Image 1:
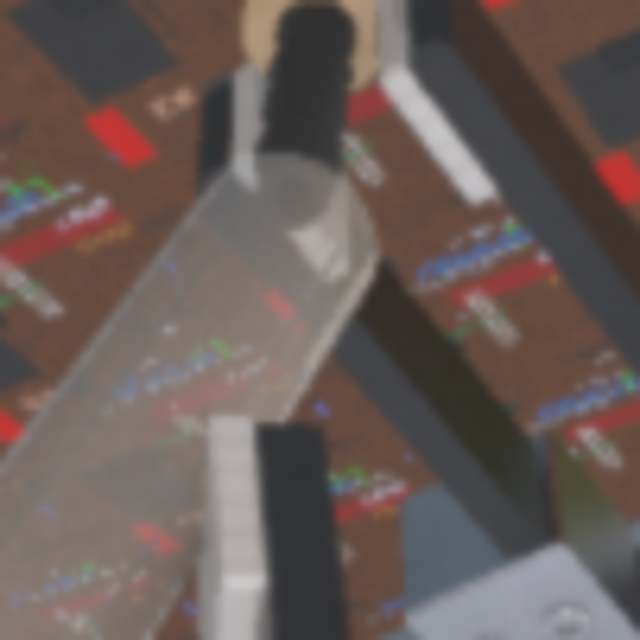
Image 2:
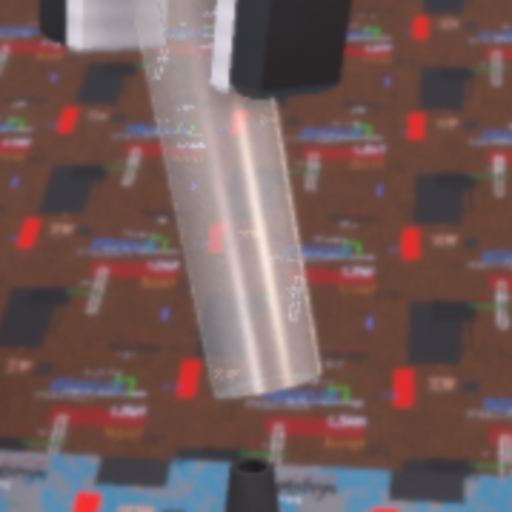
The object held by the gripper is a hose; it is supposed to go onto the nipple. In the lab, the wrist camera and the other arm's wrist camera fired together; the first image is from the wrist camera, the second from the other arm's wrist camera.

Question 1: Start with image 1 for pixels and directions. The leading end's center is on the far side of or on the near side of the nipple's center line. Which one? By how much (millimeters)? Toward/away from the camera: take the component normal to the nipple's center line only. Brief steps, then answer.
Image 1: leading end at [289, 234], nipple at [293, 197]
Image 2: leading end at [267, 385], nipple at [252, 466]
Let g be the gap along the axis, d the offset away from image 1's camera, and s the offset to the right in image 1
s ≈ 0.1 mm
In image 1 it looks 2.5 mm out along the axis: 0.51 g + 0.86 d = 2.5
In image 2 it looks 9.3 mm out along the axis: 0.92 g - 0.3 d - 0.26 s = 9.3
Solving: g = 9.3 mm, d = -2.6 mm
Final answer: near side, 2.6 mm
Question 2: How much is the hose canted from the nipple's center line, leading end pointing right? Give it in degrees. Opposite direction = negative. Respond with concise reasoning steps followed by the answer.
Leading end at [289, 234]
30 mm back along its center line: [122, 479]
If it were straight, that would be at [252, 509]
The difference has a component of 133.0 px left
At about 17.21 px/mm, that's 133.0 / 17.21 = 7.7 mm
Its tail end leans asin(7.7 / 30) = 15° that way, so its leading end points right
Final answer: +15
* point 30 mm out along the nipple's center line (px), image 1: [258, 448]
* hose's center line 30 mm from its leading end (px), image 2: [213, 98]
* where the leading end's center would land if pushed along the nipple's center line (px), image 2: [266, 460]
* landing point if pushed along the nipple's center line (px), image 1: [299, 165]
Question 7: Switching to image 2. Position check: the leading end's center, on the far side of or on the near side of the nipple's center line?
far side
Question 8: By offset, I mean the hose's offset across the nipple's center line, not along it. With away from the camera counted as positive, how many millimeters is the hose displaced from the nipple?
1.9 mm
